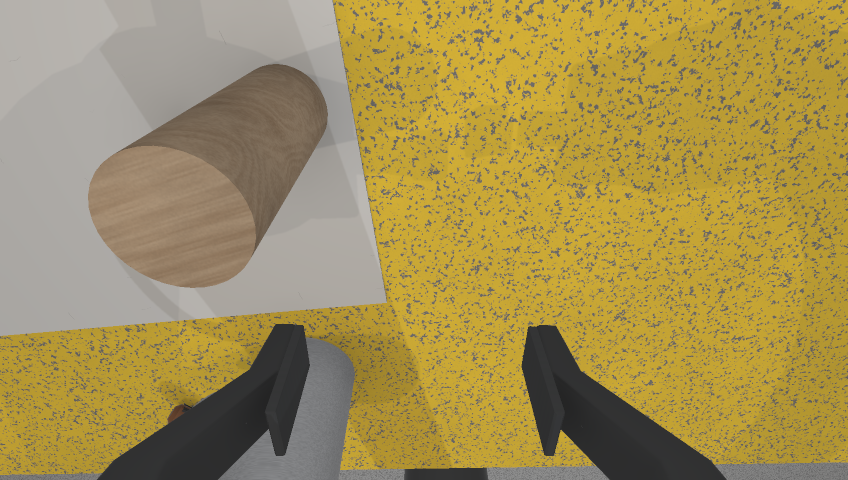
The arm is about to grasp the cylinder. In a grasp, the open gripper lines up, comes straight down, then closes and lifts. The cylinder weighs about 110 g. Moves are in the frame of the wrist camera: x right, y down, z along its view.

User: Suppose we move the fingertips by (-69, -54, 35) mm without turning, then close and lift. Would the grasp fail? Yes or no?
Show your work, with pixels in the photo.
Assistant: Open fingertips: (142, 172) and (314, 174)
Their height above the table: 78 mm
Way in: clear.
The fingers overlap it by 41 mm from their tips.
Width at the pads: 44 mm
Once gripped, the pads press on it head-on.
Weight: about 110 g
Center of mass: (244, 151), 2 mm horizontally from the middle of where it's gripped
The pads can hold that.
Answer: No

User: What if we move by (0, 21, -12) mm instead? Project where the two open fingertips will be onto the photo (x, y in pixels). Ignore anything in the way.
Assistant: (295, 436) and (534, 436)

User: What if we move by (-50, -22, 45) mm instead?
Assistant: (206, 261) and (368, 262)

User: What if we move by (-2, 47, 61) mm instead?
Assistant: (339, 423) and (487, 423)

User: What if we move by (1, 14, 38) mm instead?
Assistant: (337, 359) and (505, 359)

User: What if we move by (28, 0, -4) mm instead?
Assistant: (403, 348) and (626, 349)

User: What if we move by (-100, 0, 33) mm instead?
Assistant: (51, 323) and (225, 324)

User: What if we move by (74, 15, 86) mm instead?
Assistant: (510, 334) and (640, 335)

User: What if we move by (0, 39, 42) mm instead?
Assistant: (336, 422) and (499, 422)
